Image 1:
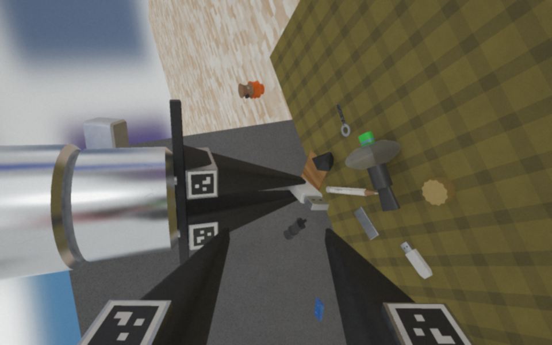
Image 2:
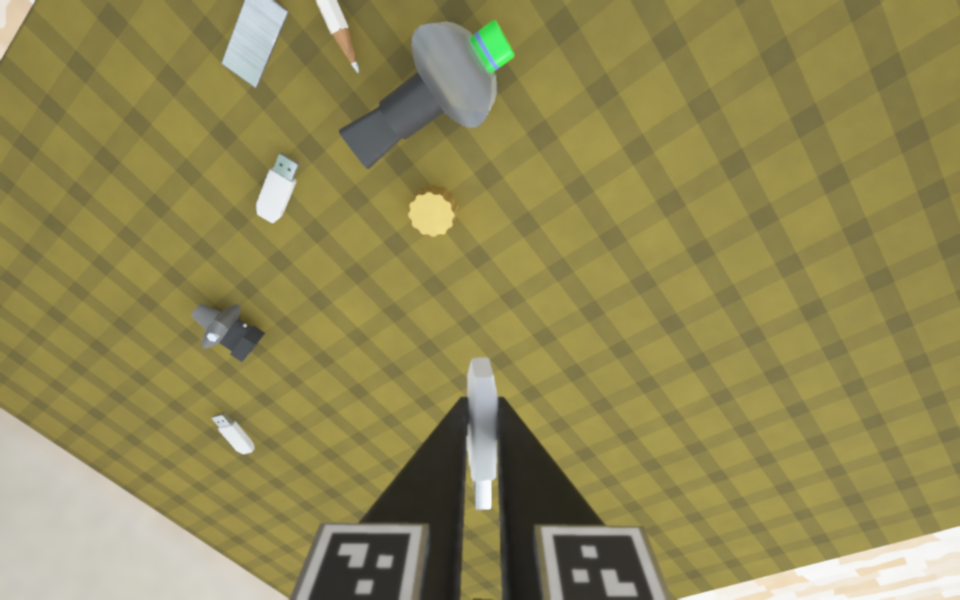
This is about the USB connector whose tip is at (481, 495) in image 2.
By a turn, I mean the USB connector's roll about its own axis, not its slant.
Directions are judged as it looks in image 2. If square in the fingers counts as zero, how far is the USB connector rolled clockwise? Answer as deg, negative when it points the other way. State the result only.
-7
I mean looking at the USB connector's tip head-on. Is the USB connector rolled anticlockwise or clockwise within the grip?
clockwise
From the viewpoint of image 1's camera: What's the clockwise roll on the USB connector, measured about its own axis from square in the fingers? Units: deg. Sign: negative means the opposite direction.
+7
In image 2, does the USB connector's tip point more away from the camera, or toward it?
away
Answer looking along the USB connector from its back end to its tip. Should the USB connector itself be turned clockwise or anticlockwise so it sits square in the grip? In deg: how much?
clockwise, 7°
